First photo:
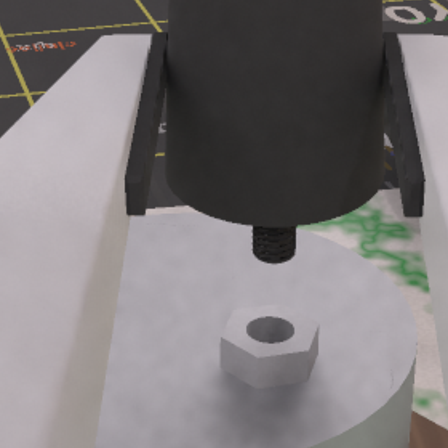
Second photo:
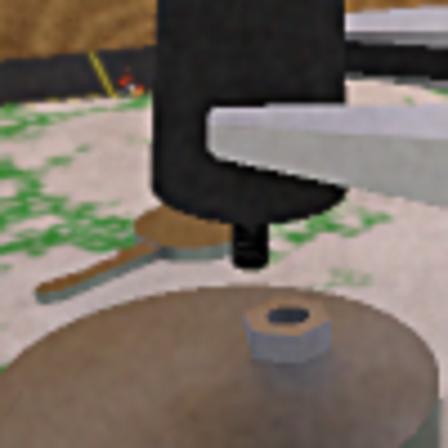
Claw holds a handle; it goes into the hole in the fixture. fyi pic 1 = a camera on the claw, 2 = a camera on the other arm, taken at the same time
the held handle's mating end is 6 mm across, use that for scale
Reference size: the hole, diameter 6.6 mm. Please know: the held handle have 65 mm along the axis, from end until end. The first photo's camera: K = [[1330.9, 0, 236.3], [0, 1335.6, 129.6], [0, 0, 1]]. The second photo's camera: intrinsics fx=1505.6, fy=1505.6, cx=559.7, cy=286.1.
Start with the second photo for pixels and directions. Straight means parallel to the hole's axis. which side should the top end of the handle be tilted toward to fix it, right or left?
left
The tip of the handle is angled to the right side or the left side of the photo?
It is angled to the left side.
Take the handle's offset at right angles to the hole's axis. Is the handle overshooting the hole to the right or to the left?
left
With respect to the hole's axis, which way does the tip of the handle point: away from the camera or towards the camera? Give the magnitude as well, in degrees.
away, 2°
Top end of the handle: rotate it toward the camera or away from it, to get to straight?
Away
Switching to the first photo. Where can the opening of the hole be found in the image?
(270, 329)
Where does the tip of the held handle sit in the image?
(274, 252)
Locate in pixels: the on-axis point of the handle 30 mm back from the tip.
(274, 49)
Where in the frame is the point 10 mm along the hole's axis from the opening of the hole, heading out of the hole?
(272, 264)
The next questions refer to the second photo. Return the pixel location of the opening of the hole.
(287, 315)
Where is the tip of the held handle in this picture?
(250, 262)
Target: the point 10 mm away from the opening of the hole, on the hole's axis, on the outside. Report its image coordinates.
(283, 256)
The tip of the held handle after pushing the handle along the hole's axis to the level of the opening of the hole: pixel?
(254, 315)
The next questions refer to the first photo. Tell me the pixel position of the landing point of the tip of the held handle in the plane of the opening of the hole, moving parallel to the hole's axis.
(272, 309)
